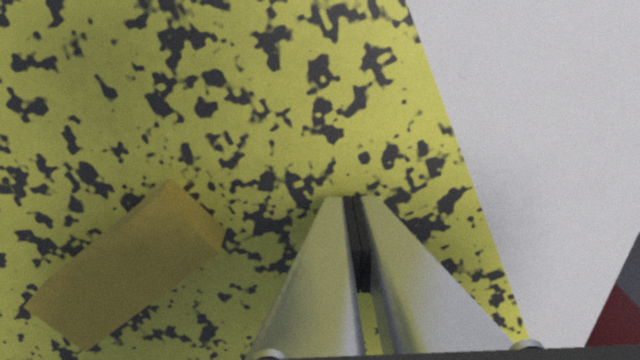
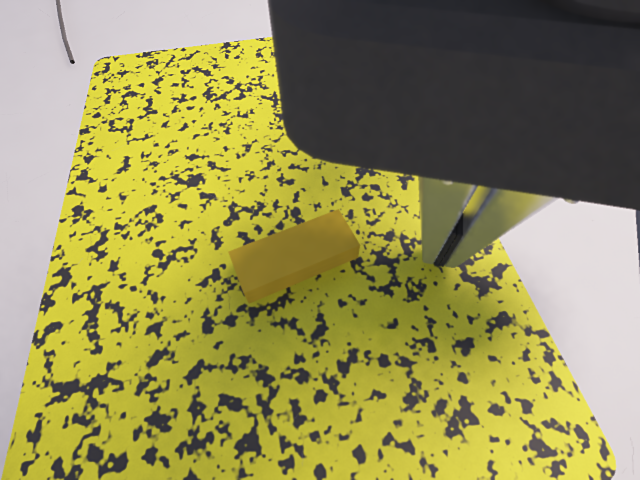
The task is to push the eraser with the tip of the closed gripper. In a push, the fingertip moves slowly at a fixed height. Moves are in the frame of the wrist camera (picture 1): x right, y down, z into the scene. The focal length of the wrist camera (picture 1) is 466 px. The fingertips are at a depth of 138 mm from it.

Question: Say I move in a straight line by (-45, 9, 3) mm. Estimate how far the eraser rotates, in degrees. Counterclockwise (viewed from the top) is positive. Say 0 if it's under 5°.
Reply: 0
